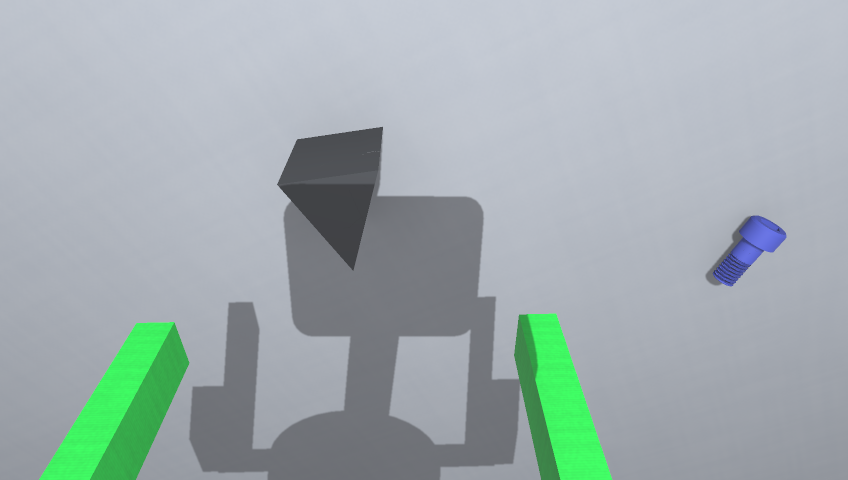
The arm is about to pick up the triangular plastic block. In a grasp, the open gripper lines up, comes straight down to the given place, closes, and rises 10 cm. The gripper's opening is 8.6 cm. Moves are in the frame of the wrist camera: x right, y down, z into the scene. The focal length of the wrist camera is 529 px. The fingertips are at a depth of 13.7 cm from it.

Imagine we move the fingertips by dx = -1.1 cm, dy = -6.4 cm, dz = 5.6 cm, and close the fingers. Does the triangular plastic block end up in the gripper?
Yes

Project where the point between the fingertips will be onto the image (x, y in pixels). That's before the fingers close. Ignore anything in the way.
[342, 133]

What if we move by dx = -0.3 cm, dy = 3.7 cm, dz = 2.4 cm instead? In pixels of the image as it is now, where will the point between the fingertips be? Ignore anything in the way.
[350, 443]

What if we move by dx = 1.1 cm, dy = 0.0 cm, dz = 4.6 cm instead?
[399, 312]

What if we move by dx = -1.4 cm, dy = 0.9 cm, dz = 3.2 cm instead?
[319, 346]
